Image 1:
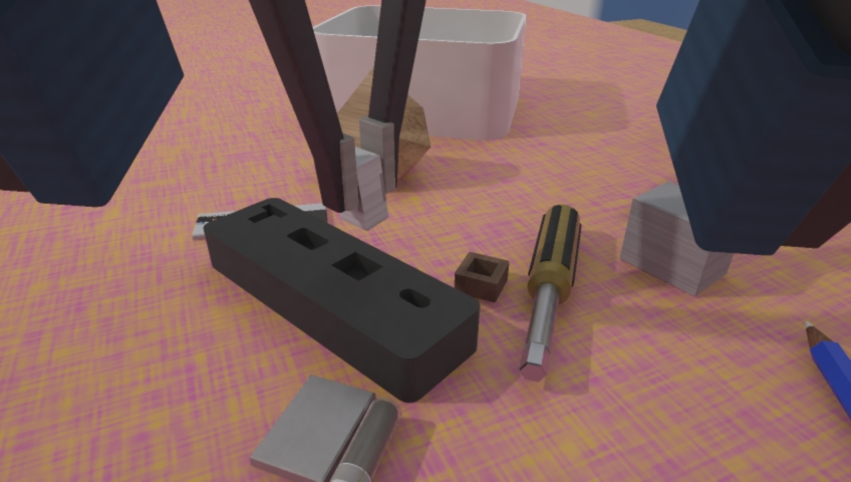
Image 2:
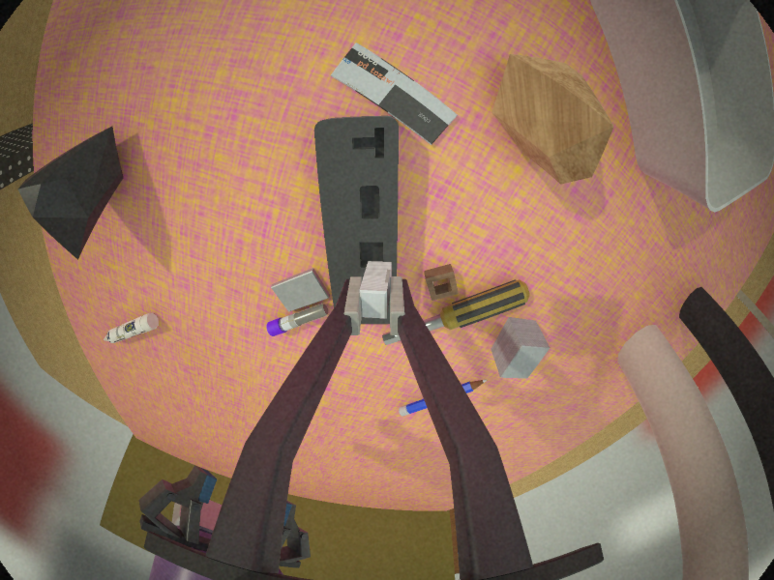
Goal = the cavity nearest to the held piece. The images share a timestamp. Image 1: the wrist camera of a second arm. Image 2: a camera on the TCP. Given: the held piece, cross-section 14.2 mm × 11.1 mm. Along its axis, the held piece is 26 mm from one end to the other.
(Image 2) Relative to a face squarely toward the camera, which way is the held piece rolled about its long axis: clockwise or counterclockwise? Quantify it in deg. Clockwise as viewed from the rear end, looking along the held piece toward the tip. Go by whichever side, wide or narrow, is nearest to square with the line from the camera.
counterclockwise, 11°
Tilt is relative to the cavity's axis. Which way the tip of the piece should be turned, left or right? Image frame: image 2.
It should be turned to the left.
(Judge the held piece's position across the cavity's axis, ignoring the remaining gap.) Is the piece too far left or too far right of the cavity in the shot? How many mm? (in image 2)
Right, 5.0 mm
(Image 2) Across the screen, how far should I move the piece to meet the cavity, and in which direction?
5.0 mm to the left
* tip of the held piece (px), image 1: (364, 220)
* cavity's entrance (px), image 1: (357, 265)
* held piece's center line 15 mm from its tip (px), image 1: (358, 184)
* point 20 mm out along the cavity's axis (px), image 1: (353, 220)
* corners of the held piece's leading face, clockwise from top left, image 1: (343, 220), (362, 209), (386, 219), (367, 231)
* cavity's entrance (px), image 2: (371, 255)
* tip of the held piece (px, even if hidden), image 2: (380, 273)
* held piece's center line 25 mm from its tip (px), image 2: (373, 303)
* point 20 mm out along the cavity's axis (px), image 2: (369, 275)
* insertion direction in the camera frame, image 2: [0.00, -0.60, 0.80]
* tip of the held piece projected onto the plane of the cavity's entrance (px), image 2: (380, 255)
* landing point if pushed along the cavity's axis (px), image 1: (367, 260)
